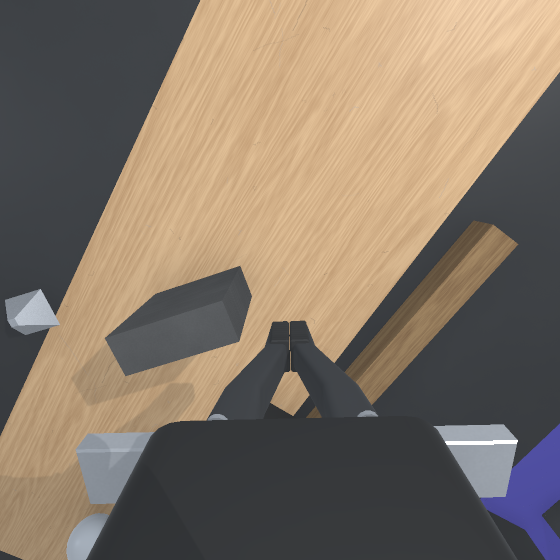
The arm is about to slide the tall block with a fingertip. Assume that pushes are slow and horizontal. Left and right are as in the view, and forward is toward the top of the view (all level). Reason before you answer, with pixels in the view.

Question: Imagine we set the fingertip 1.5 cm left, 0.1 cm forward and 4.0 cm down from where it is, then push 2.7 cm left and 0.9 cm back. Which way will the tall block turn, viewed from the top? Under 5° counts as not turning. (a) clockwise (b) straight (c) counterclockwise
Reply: Center of mass: (190, 313)
Path: (262, 301) to (215, 315)
The line of the push goes through the center of mass.
That leaves almost no lever to turn it.
Answer: b
